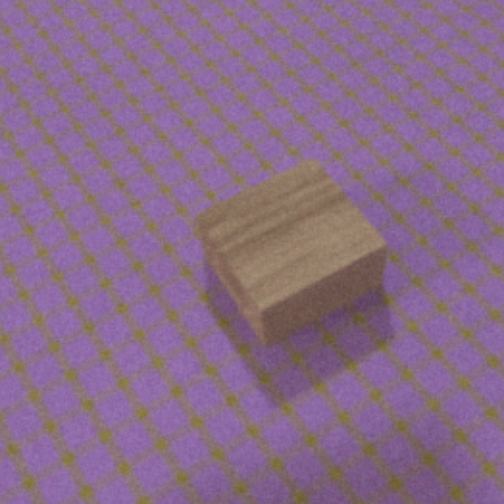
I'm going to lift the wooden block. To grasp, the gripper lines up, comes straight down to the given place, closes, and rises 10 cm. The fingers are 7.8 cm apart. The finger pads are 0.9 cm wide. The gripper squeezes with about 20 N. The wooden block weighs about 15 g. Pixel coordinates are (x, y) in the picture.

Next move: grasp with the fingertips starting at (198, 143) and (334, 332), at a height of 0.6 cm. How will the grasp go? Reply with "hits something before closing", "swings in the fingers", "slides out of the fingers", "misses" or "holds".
holds
